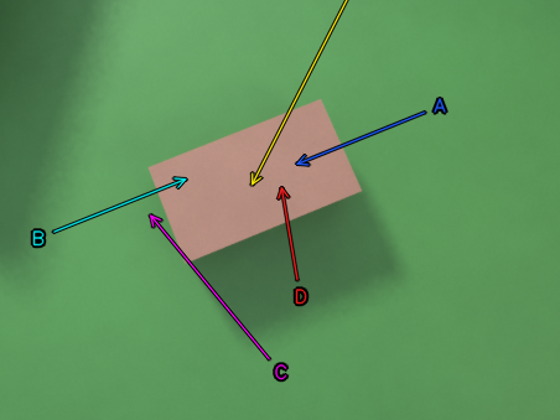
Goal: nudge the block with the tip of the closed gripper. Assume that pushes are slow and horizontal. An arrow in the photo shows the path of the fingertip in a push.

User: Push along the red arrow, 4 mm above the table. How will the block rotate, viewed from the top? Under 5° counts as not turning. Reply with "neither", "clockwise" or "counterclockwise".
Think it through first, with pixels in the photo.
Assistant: The push goes from [297, 279] to [281, 188].
In the photo, it goes mostly up.
The center of mass is at [251, 182].
The push's line passes right of the center of mass.
Pushing up, right of the center of mass, turns it counterclockwise.
Answer: counterclockwise
